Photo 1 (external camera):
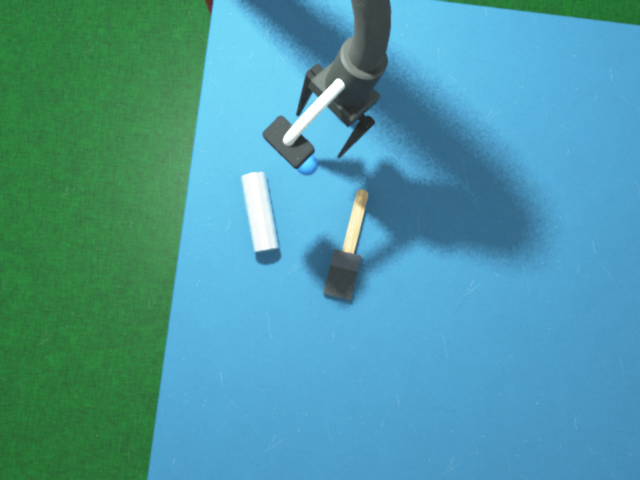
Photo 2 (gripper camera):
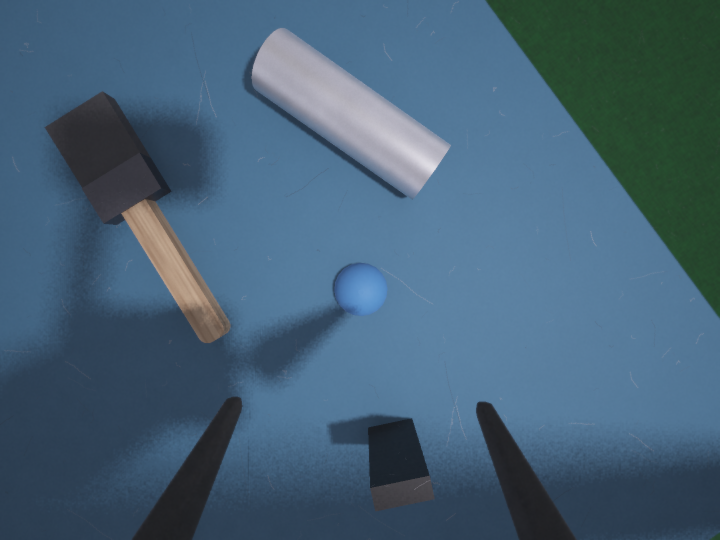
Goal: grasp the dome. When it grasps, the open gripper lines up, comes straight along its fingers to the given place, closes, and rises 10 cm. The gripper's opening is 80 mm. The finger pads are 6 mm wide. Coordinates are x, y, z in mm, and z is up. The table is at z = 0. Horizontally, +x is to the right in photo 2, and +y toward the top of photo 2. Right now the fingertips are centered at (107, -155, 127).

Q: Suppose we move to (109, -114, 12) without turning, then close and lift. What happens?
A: It slips out as the fingers close.
